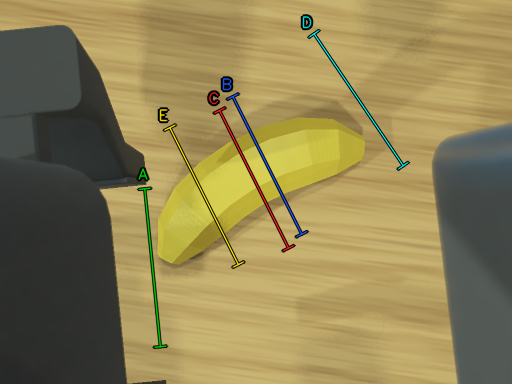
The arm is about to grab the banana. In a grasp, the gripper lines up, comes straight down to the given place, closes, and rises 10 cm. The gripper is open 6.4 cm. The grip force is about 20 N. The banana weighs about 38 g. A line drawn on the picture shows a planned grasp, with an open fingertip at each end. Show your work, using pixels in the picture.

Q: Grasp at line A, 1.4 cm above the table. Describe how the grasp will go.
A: Open fingertips: [144, 188] and [160, 346]
Way in: clear.
The fingers overlap it by 0.6 cm from their tips.
They only catch its edge, so the first finger pushes it aside.
Answer: A finger catches its edge, and pushes it aside.
